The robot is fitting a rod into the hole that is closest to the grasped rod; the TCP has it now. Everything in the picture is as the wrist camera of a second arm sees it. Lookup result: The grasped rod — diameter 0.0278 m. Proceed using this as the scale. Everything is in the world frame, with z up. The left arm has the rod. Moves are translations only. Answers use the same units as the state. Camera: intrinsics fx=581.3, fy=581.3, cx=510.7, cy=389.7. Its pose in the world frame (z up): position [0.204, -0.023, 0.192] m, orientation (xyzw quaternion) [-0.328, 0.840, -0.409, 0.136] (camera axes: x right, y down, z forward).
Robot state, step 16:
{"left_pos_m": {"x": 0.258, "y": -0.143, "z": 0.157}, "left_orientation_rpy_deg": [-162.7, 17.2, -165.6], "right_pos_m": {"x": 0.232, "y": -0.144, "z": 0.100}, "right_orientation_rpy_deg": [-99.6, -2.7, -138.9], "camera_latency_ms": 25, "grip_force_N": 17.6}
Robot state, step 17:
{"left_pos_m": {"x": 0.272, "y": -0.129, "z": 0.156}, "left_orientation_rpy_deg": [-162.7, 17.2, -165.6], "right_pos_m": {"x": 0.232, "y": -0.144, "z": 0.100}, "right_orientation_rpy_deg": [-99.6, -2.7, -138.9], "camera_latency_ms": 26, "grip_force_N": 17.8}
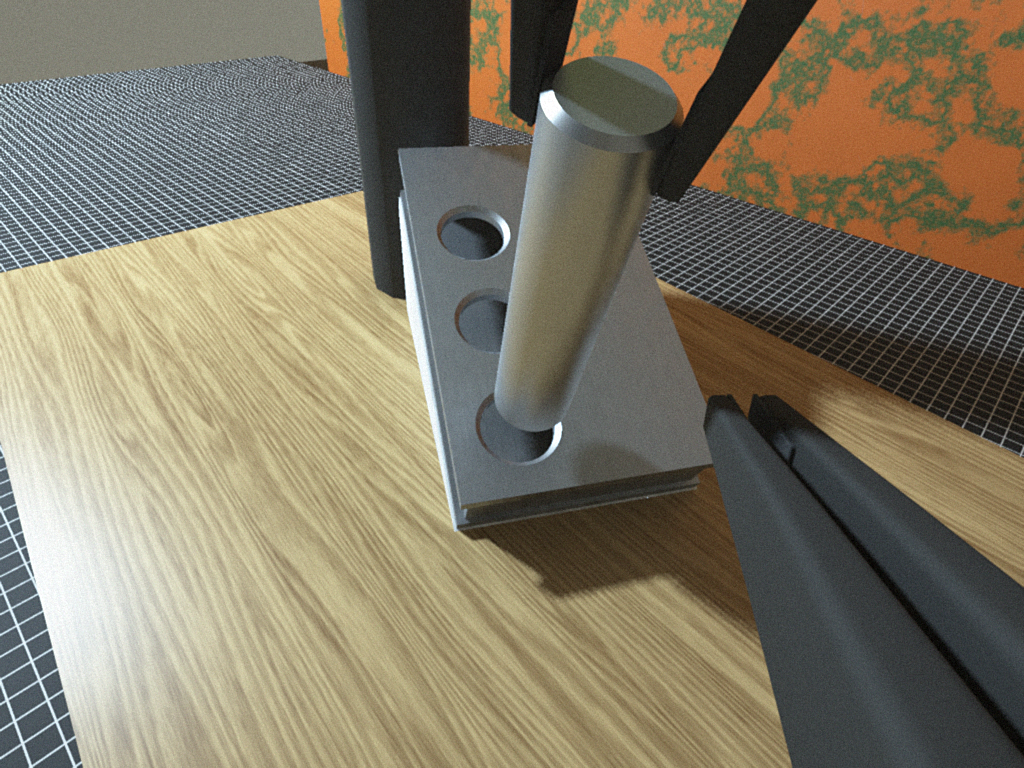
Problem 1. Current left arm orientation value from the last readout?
[-162.7, 17.2, -165.6]
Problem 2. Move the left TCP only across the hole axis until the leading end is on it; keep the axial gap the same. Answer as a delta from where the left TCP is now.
{"x": -0.001, "y": 0.005, "z": -0.001}
